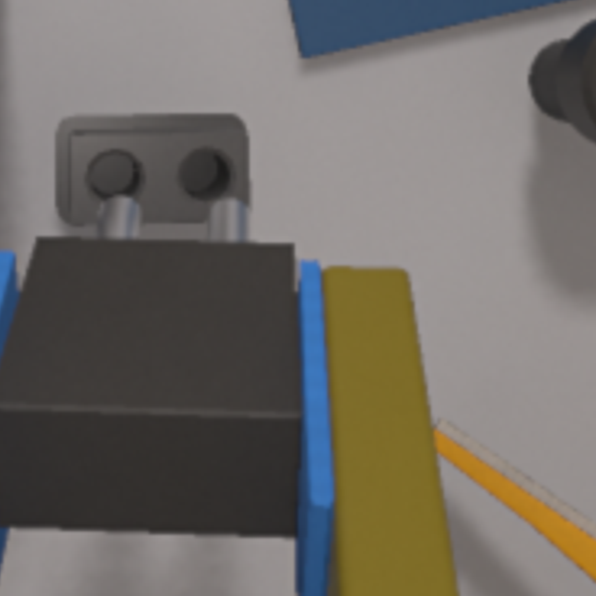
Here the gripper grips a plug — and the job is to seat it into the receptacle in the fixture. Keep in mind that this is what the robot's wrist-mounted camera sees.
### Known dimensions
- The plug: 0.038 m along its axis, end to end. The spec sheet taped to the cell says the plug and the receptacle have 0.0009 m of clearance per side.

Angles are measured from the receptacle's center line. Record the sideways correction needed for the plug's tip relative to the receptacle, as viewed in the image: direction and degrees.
Left, 8°
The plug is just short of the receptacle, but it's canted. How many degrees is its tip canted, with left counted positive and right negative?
-8°
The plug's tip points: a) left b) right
b
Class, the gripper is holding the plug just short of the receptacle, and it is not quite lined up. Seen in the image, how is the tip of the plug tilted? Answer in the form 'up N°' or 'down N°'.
up 26°
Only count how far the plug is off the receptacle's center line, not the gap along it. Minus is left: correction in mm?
0.7 mm
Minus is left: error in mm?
-0.7 mm
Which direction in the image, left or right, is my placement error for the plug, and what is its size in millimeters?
Left, 0.7 mm
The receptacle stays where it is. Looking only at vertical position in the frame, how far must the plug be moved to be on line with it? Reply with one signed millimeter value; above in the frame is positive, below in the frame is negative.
+1.7 mm
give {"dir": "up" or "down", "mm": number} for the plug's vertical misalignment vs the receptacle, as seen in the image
{"dir": "down", "mm": 1.7}
